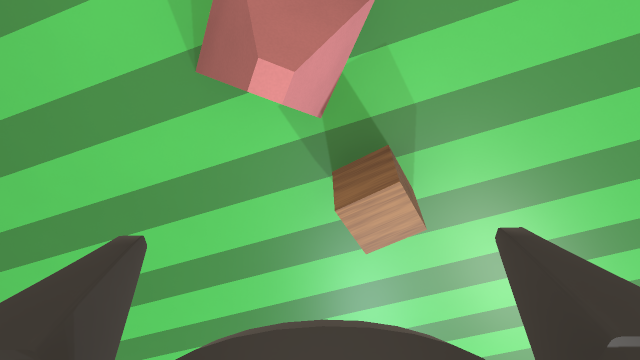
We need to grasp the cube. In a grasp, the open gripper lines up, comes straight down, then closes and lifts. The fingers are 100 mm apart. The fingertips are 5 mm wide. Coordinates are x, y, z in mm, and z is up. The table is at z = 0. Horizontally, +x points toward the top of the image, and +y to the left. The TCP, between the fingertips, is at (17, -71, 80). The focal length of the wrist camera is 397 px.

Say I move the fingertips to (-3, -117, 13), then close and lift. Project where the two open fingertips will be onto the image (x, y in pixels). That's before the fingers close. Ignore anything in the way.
(309, 169) and (530, 164)

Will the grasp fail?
Yes
